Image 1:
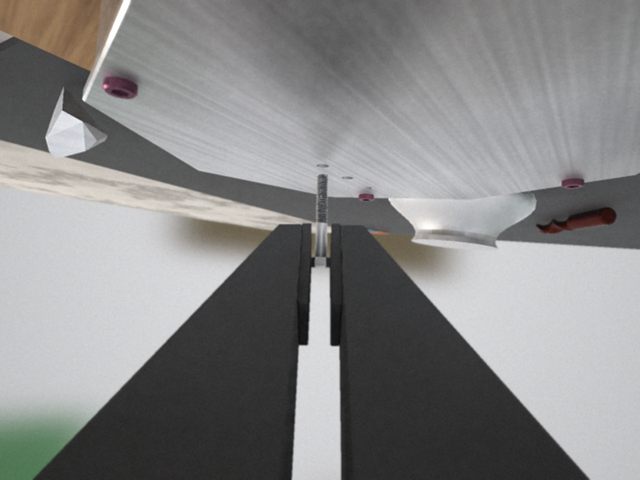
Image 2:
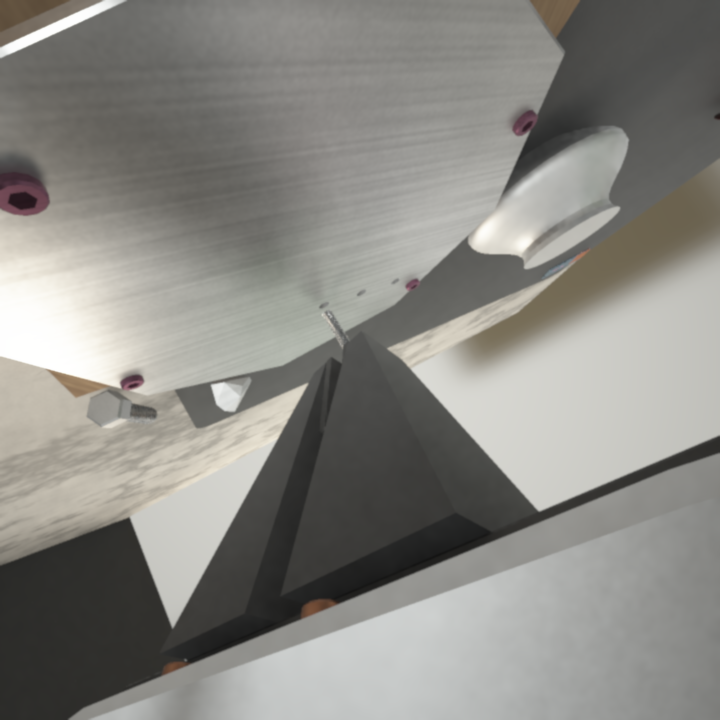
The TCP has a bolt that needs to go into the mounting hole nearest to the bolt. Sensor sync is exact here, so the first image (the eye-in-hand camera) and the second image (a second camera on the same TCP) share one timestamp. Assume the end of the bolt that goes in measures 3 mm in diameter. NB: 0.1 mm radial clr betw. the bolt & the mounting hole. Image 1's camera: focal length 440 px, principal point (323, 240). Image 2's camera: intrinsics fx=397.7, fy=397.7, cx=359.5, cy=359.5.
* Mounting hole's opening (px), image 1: (323, 165)
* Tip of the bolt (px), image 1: (322, 175)
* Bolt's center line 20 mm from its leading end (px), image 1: (321, 253)
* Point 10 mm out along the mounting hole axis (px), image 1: (320, 204)
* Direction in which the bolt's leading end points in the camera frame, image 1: [0.02, -0.99, 0.10]
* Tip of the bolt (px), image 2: (326, 312)
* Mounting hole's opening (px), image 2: (324, 305)
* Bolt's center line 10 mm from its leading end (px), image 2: (344, 340)
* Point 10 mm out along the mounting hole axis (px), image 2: (340, 333)
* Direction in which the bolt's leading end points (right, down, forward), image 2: [-0.51, -0.82, 0.26]
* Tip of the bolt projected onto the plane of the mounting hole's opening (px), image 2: (322, 305)
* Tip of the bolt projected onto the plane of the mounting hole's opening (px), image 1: (323, 165)
